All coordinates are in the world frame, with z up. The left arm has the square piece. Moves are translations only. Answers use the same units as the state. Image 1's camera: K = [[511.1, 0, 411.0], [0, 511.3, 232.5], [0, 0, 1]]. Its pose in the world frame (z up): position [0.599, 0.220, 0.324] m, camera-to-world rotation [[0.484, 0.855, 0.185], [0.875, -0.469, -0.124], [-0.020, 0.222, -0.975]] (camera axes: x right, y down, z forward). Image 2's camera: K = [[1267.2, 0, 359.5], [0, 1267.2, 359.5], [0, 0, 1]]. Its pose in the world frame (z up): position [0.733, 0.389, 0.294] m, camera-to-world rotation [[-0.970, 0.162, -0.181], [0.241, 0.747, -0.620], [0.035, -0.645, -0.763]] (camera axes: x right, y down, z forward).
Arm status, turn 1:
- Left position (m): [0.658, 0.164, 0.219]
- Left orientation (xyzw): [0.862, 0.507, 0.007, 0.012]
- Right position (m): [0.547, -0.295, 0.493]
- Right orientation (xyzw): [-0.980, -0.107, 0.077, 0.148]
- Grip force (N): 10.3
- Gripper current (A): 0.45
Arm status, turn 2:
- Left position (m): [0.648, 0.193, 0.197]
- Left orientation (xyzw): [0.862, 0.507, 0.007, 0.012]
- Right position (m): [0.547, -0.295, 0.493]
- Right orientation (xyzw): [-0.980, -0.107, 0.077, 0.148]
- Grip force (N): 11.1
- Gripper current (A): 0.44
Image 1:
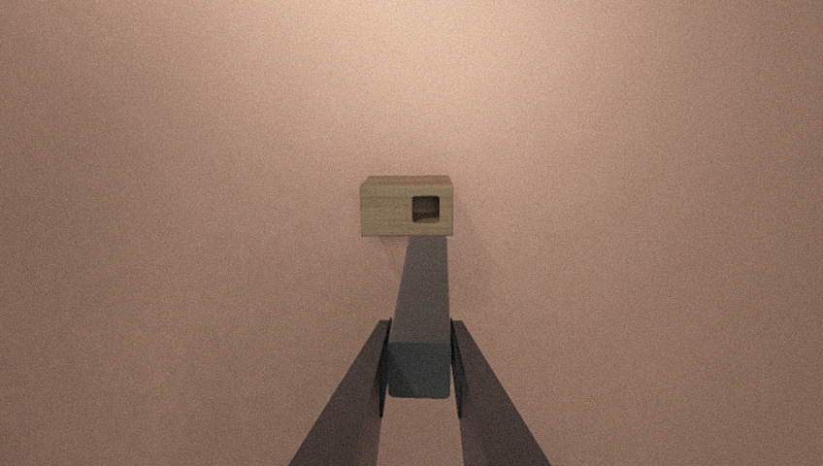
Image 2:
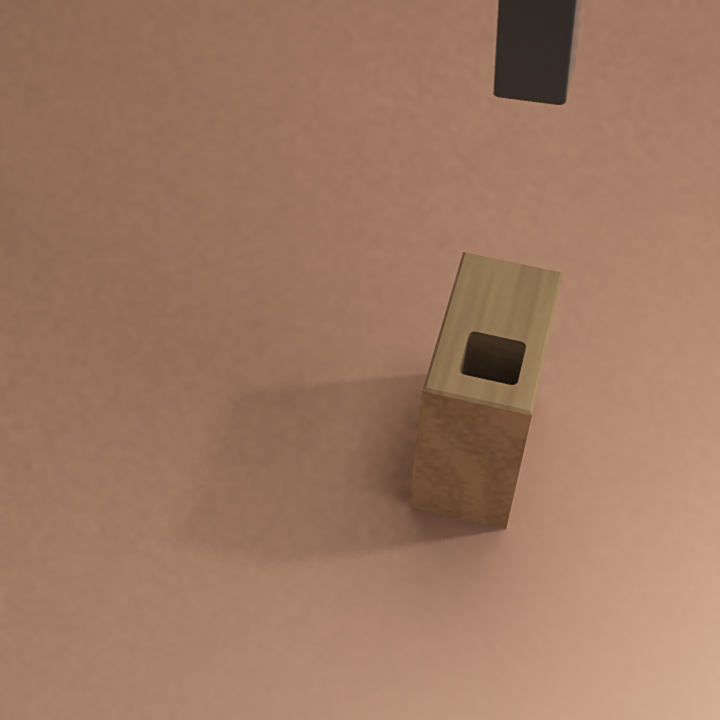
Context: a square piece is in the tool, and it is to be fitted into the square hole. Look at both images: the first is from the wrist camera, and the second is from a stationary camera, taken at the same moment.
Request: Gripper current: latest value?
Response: 0.44 A

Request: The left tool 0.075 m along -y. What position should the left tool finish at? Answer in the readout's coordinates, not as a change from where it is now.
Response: [0.648, 0.118, 0.197]
